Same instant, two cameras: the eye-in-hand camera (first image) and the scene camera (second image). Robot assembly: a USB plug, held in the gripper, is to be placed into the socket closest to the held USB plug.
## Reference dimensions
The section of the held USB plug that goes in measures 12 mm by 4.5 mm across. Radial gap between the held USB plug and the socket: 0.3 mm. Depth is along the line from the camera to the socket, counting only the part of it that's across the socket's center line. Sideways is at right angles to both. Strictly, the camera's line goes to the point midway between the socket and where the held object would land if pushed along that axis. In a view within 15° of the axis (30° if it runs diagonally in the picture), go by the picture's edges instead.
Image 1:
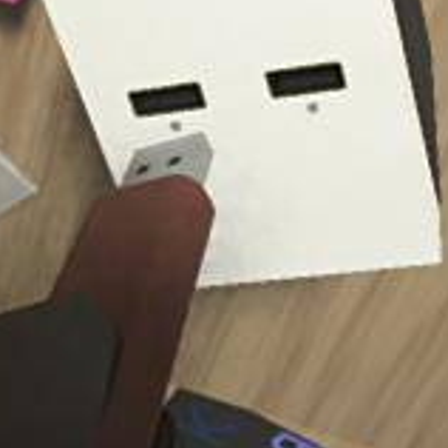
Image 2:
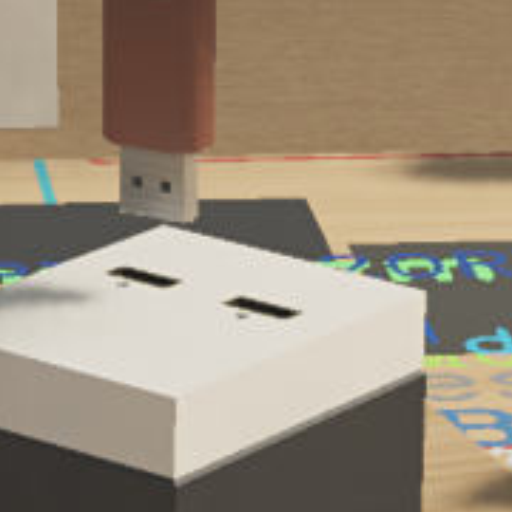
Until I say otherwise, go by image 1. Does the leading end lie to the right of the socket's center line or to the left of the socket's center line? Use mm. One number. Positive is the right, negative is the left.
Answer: 4.2
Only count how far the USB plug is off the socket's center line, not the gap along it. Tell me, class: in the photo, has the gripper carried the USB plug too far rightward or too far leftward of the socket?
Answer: It has carried it too far rightward.
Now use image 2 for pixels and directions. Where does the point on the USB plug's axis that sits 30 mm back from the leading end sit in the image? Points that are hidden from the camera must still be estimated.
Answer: (159, 31)
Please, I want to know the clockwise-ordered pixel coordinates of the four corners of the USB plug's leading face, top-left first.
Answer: (118, 212), (132, 205), (197, 217), (184, 224)
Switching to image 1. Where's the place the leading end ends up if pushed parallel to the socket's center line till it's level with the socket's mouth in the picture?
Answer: (192, 103)
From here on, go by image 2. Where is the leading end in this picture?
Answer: (158, 215)
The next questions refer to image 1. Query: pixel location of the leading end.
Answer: (174, 150)
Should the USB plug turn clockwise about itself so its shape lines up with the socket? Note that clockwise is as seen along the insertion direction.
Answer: yes
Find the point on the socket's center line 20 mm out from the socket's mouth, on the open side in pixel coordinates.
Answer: (131, 185)
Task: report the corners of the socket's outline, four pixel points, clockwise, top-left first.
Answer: (128, 92), (198, 82), (206, 107), (136, 116)
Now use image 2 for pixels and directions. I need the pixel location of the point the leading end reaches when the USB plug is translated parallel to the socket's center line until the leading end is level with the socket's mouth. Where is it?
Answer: (158, 284)
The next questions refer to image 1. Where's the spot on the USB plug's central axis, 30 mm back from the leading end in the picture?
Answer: (112, 318)
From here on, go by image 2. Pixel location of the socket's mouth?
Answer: (143, 277)
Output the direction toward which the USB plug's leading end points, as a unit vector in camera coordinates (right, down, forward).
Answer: [-0.03, 0.90, 0.43]
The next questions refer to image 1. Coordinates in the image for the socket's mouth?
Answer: (167, 99)
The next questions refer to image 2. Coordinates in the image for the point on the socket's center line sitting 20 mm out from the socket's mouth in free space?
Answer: (144, 158)
